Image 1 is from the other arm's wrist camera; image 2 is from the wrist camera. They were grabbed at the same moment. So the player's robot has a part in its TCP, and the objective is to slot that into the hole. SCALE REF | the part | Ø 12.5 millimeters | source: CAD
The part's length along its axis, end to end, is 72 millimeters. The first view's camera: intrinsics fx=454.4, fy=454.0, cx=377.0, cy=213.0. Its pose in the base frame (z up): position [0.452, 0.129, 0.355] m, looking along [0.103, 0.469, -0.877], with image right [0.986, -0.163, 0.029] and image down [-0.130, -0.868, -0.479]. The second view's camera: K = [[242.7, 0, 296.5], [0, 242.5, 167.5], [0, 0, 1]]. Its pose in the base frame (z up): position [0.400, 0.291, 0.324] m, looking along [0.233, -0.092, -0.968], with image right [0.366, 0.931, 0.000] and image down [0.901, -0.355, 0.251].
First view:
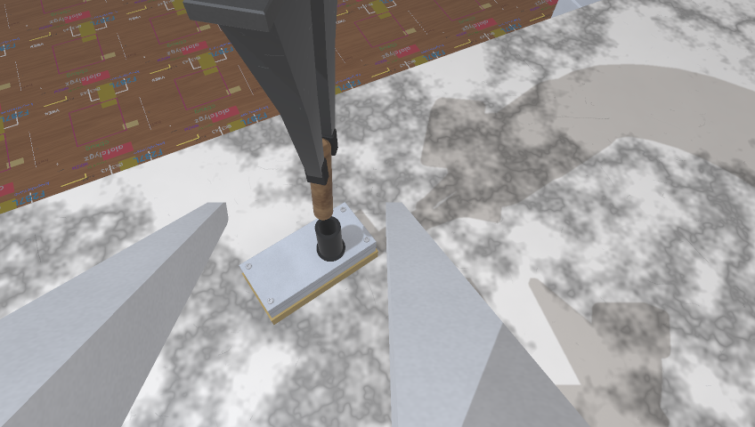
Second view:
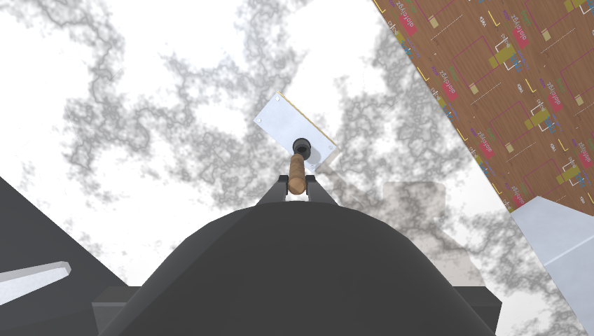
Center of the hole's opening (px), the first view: (327, 226)
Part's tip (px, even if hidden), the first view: (323, 212)
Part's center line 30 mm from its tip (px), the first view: (321, 188)
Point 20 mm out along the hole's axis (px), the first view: (325, 213)
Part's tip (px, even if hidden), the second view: (297, 159)
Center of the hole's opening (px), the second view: (302, 152)
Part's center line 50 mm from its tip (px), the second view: (297, 176)
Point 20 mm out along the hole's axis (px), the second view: (302, 156)
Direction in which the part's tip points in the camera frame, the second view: [0.00, -0.29, 0.96]
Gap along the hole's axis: 31.5 mm
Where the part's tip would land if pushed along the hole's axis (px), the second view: (297, 153)
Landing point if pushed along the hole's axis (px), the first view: (326, 234)
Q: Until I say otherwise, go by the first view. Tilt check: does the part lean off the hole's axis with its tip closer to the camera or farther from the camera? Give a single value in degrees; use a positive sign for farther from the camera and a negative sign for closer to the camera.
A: +1
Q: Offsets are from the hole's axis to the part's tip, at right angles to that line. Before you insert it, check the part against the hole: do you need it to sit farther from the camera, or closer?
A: Farther
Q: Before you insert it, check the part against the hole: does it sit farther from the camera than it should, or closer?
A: Closer
